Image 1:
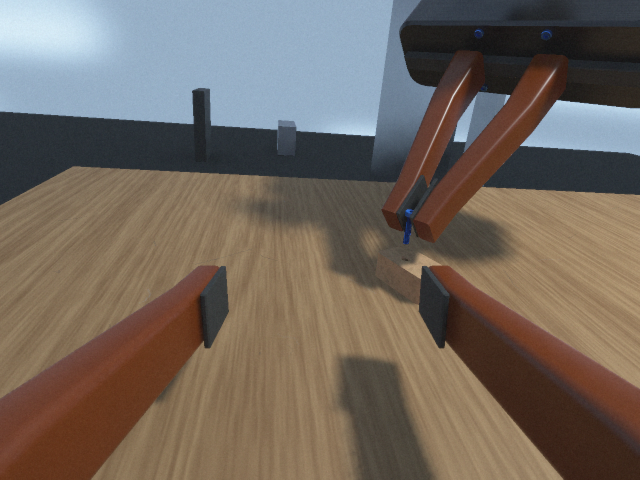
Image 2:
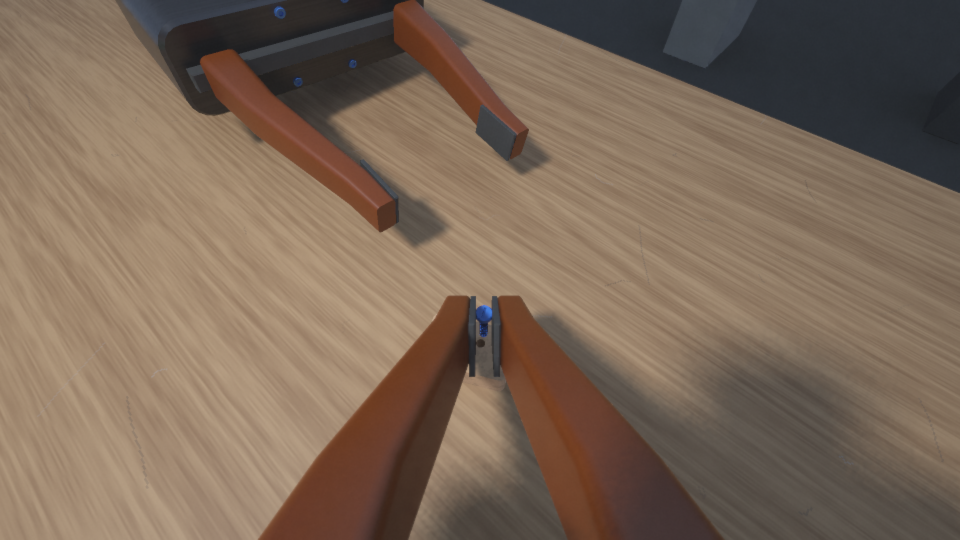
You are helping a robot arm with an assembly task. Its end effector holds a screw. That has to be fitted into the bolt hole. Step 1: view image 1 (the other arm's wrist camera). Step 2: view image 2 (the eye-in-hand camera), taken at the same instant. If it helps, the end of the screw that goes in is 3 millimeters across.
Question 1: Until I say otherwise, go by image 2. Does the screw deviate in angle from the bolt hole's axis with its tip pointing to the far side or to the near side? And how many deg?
0.0 degrees
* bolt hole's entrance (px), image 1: x=405, y=258
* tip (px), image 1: x=405, y=243
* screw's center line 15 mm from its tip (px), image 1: x=411, y=214
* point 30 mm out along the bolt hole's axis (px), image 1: x=415, y=200
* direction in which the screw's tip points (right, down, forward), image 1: [-0.08, 0.91, 0.40]
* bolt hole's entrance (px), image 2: x=480, y=342
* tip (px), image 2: x=483, y=333
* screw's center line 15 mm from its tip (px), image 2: x=483, y=314
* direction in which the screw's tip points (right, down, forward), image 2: [0.00, 0.55, 0.84]
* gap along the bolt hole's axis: 8 mm
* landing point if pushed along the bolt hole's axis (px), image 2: x=483, y=342
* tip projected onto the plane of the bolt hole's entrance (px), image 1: x=403, y=258
